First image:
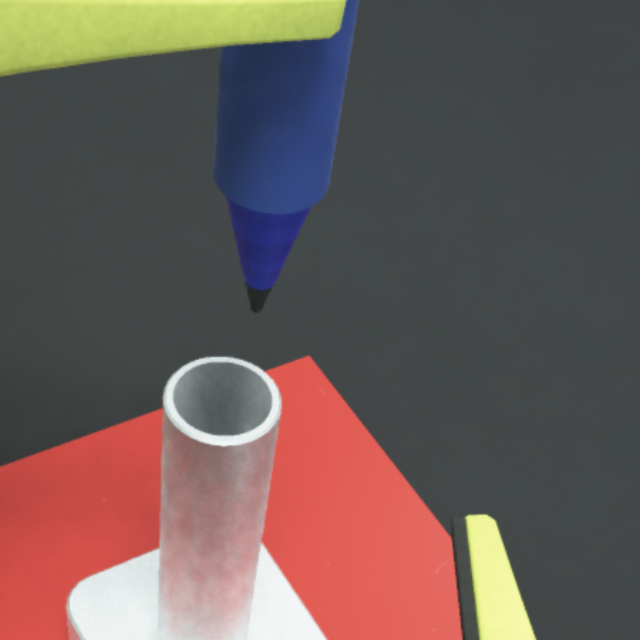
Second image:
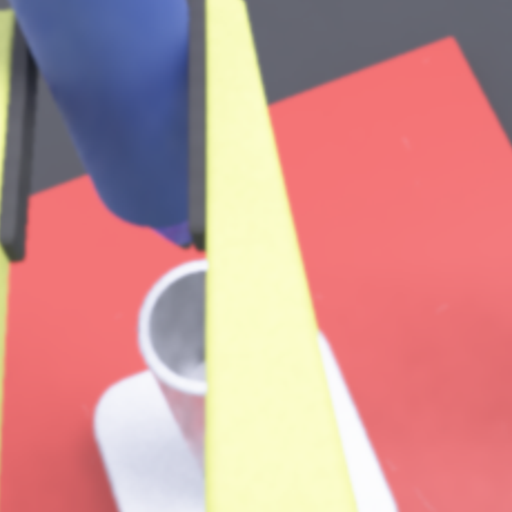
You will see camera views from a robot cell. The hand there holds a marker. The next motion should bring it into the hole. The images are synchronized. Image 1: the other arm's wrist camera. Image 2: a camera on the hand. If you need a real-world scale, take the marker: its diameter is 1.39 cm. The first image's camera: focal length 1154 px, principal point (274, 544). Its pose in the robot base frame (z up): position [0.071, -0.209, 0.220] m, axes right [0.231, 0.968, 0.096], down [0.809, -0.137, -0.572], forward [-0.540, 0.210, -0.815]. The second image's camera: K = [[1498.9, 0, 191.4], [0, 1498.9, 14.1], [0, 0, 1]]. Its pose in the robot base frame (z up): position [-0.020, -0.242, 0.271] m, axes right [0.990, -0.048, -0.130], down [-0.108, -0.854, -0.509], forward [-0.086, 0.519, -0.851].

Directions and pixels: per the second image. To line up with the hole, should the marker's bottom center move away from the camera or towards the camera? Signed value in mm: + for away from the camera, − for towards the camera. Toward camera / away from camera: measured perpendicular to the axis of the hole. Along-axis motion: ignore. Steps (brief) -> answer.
The second image: bottom at (186, 245), hole at (206, 324)
The first image: bottom at (256, 309), hole at (222, 397)
Let g be the gap along the axis, d the offset away from the second image's camera, and s the offset to the right in the second image
s ≈ 1.0 mm
In the second image it looks 9.1 mm out along the axis: 0.35 g + 0.94 d - 0.01 s = 9.1
In the first image it looks 12.1 mm out along the axis: 0.67 g + 0.39 d - 0.63 s = 12.1
Solving: g = 17.1 mm, d = 3.3 mm
Final answer: -3.3
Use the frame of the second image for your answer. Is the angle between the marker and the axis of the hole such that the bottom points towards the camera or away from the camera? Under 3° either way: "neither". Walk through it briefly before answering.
If it were straight, the marker would be seen about 23° from end-on
It's seen about 23° from end-on
Its back end leans 23 - 23 = 0°
Final answer: neither
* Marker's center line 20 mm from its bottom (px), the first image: (270, 185)
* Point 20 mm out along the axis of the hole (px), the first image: (231, 294)
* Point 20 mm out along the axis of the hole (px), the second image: (184, 264)
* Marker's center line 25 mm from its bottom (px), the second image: (153, 150)
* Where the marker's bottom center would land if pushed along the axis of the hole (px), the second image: (204, 297)
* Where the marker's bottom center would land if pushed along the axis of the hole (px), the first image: (246, 395)
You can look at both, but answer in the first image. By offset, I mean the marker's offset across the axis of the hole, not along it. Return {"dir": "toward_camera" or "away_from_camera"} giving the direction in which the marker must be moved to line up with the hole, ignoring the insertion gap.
{"dir": "toward_camera"}
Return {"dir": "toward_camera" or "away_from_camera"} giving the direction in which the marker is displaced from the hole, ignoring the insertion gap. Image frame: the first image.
{"dir": "away_from_camera"}
